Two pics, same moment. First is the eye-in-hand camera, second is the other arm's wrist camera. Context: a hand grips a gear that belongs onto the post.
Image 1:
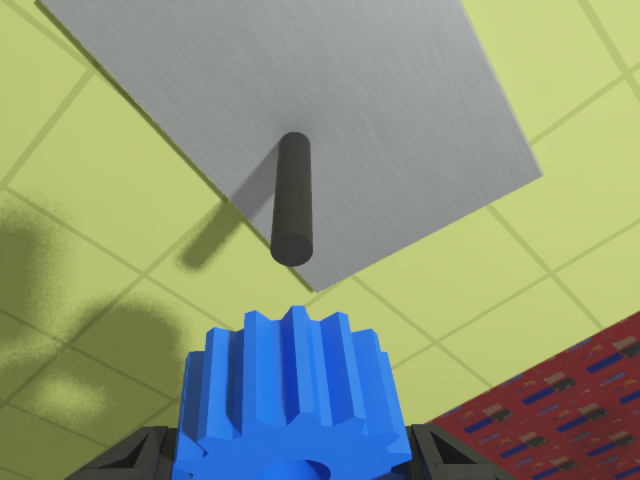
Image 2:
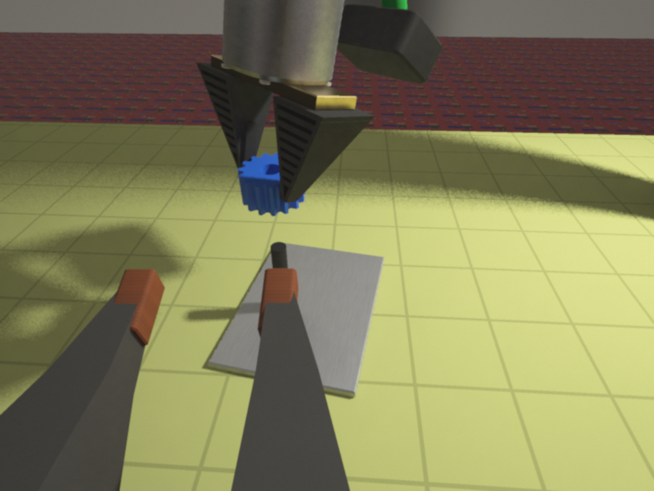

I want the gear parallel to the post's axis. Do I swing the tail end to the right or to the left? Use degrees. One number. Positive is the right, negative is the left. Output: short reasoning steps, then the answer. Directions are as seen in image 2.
Leading end at [273, 197]
10 mm back along its center line: [272, 182]
If it were straight, that would be at [272, 181]
The difference has a component of 0.2 px to the left
At about 1.78 px/mm, that's 0.2 / 1.78 = 0.1 mm
Its tail end leans asin(0.1 / 10) = 1° that way, so its leading end points to the right
=> 1
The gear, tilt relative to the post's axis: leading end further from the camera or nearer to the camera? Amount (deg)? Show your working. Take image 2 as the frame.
If it were straight, the gear would be seen about 60° from end-on
It's seen about 55° from end-on
Its tail end leans 60 - 55 = 5° nearer to the camera, so its leading end points further from the camera
=> 5° further
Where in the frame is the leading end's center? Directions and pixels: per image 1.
[287, 374]
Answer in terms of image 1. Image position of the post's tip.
[291, 250]
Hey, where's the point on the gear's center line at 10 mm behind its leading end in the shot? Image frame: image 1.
[290, 425]
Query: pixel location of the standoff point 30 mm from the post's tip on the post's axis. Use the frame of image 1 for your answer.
[288, 349]
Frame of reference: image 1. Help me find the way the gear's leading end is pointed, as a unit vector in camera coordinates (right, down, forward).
[-0.10, -0.65, 0.75]
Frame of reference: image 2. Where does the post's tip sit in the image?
[278, 246]
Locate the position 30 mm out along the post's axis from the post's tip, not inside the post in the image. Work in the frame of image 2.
[274, 205]
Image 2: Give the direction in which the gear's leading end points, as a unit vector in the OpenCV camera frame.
[0.00, 0.74, 0.67]
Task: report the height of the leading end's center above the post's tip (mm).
35.6
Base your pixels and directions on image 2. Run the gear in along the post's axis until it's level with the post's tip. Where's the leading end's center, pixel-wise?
[278, 246]
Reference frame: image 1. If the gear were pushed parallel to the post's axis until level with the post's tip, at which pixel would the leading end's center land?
[291, 250]
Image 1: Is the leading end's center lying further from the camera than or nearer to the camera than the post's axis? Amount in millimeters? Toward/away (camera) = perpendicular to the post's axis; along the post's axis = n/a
0.0 mm
